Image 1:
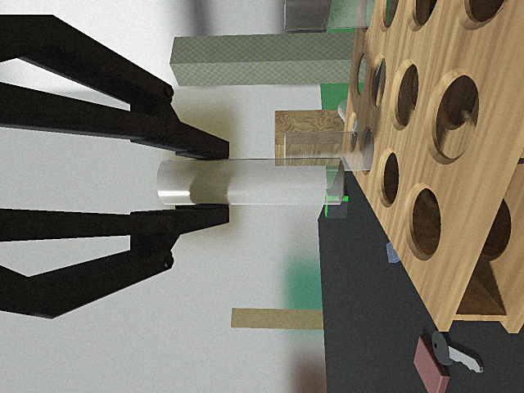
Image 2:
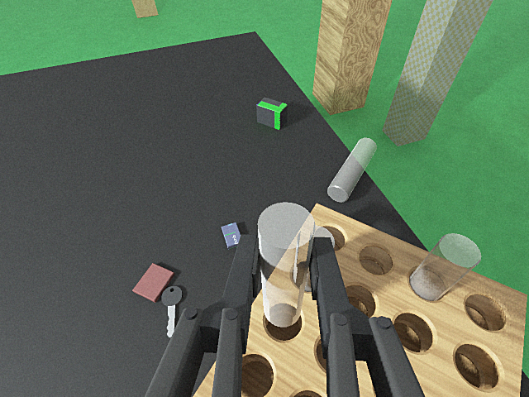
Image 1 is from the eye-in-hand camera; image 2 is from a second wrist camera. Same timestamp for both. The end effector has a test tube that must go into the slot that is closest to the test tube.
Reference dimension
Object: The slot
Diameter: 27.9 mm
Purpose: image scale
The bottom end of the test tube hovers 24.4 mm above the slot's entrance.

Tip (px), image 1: (340, 181)
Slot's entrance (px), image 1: (386, 178)
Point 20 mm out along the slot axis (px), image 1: (349, 178)
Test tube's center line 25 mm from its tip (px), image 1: (294, 181)
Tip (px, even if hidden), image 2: (282, 308)
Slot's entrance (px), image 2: (283, 320)
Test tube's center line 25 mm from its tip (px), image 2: (283, 293)
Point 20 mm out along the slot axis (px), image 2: (284, 311)
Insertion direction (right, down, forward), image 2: [0.03, 0.63, 0.77]
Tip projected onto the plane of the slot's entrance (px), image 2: (281, 319)
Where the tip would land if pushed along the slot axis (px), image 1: (386, 181)
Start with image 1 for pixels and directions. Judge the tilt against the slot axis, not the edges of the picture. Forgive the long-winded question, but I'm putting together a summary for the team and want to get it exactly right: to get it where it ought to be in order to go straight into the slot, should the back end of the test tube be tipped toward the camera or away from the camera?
Toward
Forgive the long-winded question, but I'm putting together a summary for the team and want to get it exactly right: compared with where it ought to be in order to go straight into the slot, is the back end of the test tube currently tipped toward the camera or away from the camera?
Away
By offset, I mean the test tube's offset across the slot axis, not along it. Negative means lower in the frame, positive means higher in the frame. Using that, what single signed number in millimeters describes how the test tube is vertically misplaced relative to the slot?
-1.6 mm
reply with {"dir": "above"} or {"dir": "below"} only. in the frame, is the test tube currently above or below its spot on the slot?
{"dir": "below"}
